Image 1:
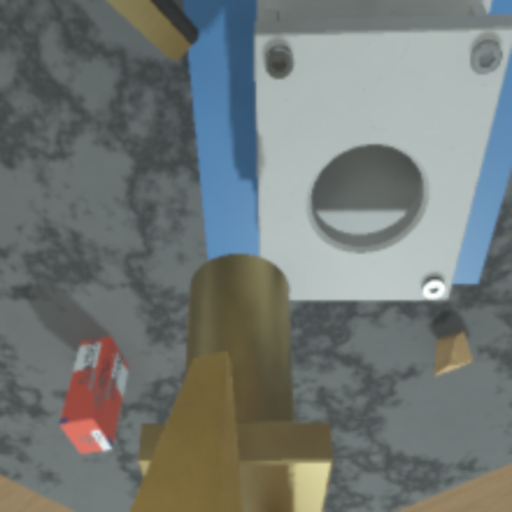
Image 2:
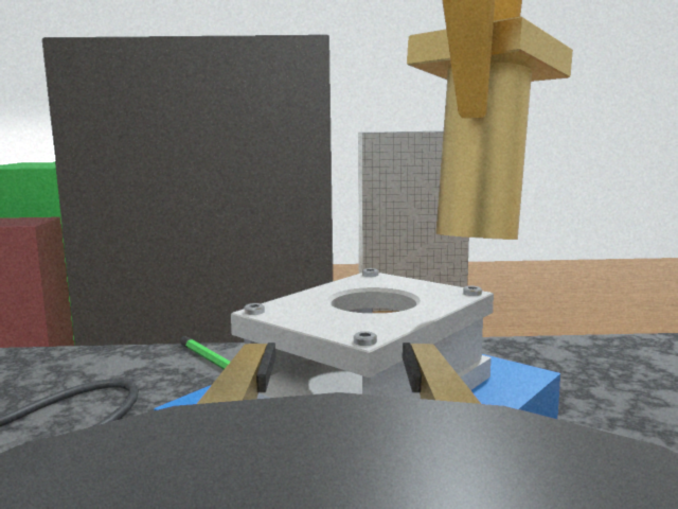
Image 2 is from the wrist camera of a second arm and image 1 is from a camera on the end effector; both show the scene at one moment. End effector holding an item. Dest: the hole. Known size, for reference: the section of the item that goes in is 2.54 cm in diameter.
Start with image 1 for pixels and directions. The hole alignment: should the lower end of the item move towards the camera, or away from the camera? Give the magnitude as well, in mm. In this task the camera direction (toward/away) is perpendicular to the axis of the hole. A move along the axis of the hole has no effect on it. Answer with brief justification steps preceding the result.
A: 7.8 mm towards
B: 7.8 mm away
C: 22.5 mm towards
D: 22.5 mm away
Image 1: tip at (239, 290), hole at (367, 201)
Image 2: tip at (476, 236), hole at (373, 299)
Let g be the gap along the axis, d the offset away from image 1's camera, and s the offset to the right in image 1
s ≈ -33.9 mm
In image 1 it looks 14.6 mm out along the axis: 0.53 g + 0.83 d + 0.14 s = 14.6
In image 2 it looks 20.0 mm out along the axis: 0.96 g + 0.23 d + 0.15 s = 20.0
Solving: g = 24.3 mm, d = 7.8 mm
=> A

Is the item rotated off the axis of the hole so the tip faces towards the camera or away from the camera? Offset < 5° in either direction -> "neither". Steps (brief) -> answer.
If it were straight, the item would be seen about 38° from end-on
It's seen about 47° from end-on
Its tail end leans 47 - 38 = 9° away from the camera, so its tip points towards the camera
=> Towards

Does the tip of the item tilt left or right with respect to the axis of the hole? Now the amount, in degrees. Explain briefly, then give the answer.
Tip at (239, 290)
30 mm back along its center line: (238, 386)
If it were straight, that would be at (234, 374)
The difference has a component of 2.4 px right
At about 4.29 px/mm, that's 2.4 / 4.29 = 0.6 mm
Its tail end leans asin(0.6 / 30) = 1° that way, so its tip points left
=> 1° left
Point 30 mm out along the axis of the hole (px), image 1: (376, 271)
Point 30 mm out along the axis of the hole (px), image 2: (373, 213)
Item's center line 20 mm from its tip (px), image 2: (481, 172)
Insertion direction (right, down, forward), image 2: [0.01, 0.98, 0.21]
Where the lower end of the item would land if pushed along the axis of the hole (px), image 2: (473, 310)
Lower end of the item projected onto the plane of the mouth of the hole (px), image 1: (242, 234)

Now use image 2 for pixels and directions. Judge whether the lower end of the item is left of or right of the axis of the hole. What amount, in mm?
33.4 mm right

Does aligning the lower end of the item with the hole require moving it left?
Yes

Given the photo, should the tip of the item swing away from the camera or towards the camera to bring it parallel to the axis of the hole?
Away

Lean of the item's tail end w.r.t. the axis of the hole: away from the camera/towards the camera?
Away
